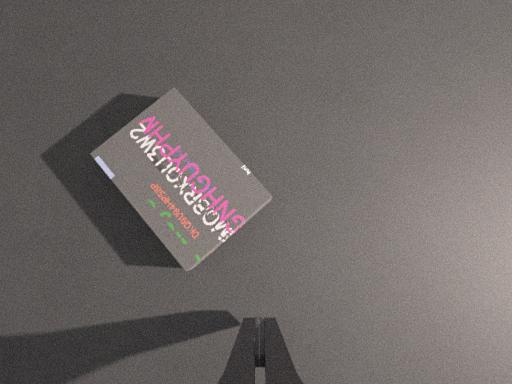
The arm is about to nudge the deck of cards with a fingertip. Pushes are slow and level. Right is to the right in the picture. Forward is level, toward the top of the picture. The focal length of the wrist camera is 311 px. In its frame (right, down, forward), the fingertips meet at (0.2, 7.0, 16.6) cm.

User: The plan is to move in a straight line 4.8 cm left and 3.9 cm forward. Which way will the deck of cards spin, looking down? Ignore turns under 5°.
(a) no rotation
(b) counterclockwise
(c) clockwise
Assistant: c
